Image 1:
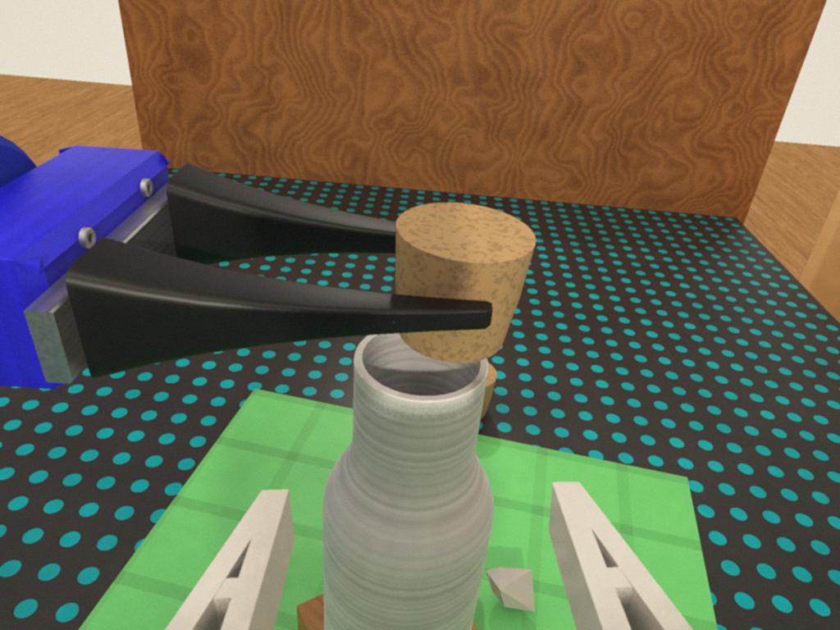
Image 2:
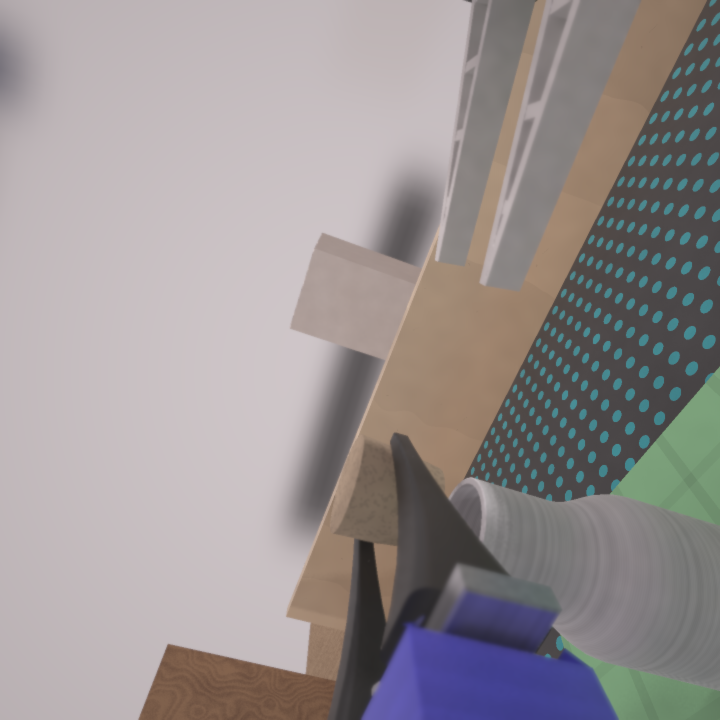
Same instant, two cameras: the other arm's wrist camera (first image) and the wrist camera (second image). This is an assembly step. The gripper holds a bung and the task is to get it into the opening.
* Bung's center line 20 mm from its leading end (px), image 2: [376, 491]
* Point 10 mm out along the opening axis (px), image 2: [432, 524]
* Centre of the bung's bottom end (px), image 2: [427, 507]
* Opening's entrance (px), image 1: [421, 358]
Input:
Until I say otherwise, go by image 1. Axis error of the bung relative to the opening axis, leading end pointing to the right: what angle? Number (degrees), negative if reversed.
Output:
-1.5
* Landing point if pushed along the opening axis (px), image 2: [455, 515]
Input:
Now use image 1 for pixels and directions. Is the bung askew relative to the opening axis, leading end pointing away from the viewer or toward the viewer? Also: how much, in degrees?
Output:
Away, 0.5°
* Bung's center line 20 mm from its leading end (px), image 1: [460, 268]
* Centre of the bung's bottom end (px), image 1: [450, 331]
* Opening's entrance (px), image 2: [458, 531]
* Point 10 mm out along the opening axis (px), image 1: [424, 329]
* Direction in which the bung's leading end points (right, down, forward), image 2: [0.94, 0.32, 0.13]
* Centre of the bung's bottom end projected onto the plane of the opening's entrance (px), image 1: [447, 362]
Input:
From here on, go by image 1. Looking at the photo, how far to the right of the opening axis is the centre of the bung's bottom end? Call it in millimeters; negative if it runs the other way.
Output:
8
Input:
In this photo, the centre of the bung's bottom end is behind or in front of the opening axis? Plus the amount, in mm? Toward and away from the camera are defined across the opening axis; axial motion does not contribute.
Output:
In front, 1 mm
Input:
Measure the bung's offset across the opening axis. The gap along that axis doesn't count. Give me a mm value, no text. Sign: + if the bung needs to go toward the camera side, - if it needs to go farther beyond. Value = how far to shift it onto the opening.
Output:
-1
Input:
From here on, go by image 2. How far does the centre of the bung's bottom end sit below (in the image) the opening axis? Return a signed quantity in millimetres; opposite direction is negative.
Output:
-5
